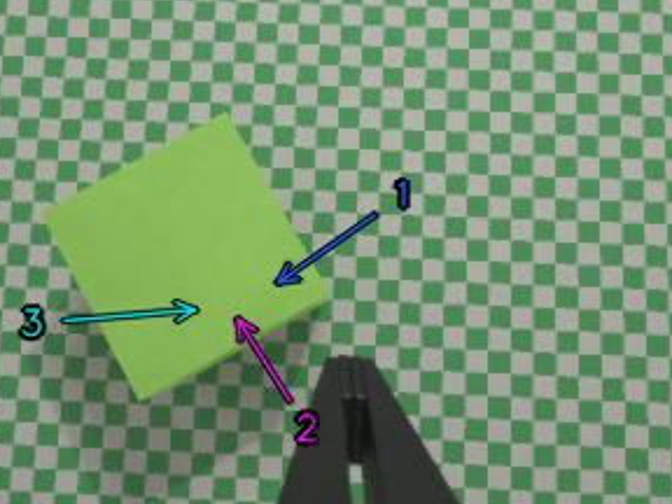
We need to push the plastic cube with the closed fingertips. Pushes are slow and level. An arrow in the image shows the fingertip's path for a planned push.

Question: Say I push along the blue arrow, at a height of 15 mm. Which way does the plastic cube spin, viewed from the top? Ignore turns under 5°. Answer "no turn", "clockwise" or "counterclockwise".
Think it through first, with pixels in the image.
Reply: The push goes from (375, 214) to (278, 282).
In the image, it goes mostly left.
The center of mass is at (198, 264). Projected to the push's height, it's at (205, 269).
The push's line passes below the center of mass.
Pushing left, below the center of mass, turns it clockwise.
Answer: clockwise
